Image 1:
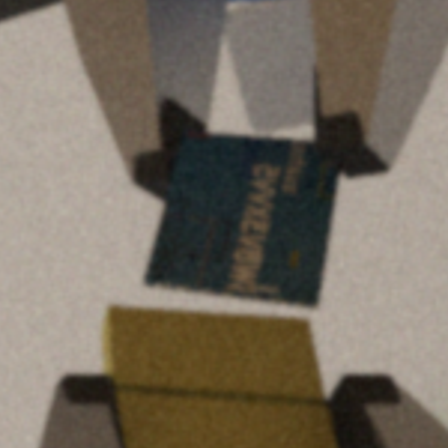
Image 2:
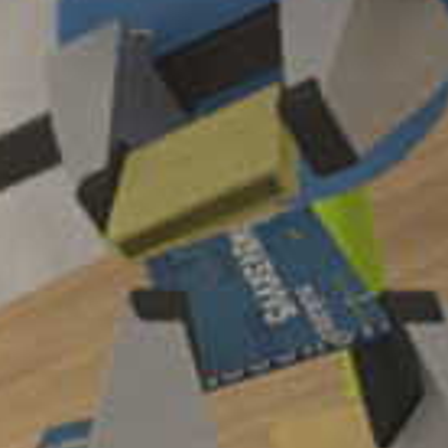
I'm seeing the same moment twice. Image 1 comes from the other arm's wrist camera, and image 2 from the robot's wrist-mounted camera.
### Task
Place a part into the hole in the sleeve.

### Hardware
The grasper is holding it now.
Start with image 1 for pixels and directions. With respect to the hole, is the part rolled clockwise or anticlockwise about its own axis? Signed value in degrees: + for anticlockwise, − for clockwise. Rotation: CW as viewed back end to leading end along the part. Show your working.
Across its leading end, its midline runs from (143, 283) to (319, 305)
Matched to the hole, that would run from (144, 271) to (315, 317)
So it's rolled about 13° clockwise
So: -13
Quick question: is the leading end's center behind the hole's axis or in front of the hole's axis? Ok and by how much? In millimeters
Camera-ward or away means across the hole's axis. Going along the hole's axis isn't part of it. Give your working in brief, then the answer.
Image 1: leading end at (228, 294), hole at (203, 322)
Image 2: leading end at (227, 236), hole at (198, 218)
Let g be the gap along the axis, d the offset away from image 1's camera, and s the offset to the right in image 1
s ≈ 4.0 mm
In image 1 it looks 3.6 mm out along the axis: 0.79 g - 0.61 d + 0.01 s = 3.6
In image 2 it looks 1.9 mm out along the axis: 0.51 g - 0.81 d - 0.27 s = 1.9
Solving: g = 3.2 mm, d = -1.6 mm
So: In front, 1.6 mm
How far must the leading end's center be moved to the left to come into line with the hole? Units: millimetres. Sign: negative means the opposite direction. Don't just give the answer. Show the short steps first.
Leading end at (228, 294), hole at (203, 322)
Gap along the axis ≈ 3.4 mm
Pushed straight in, it lands at (231, 312)
Its miss has a component of 29.8 px to the right
Scale that way ≈ 7.43 px/mm
Offset = 29.8 / 7.43 = 4.0 mm
So: +4.0
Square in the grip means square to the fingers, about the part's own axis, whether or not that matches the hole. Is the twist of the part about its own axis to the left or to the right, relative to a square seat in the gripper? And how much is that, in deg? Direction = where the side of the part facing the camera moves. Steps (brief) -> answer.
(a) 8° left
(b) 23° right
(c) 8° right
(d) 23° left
Across its leading end, its midline runs from (143, 283) to (319, 305)
Square in the fingers, that would run from (151, 303) to (314, 283)
So it's rolled about 23° to the right
So: b
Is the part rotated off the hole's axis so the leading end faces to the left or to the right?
Left
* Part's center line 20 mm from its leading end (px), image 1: (250, 193)
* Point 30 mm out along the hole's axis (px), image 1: (183, 174)
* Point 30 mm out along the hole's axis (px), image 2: (179, 343)
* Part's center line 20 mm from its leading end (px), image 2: (261, 308)
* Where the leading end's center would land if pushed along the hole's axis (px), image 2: (228, 224)
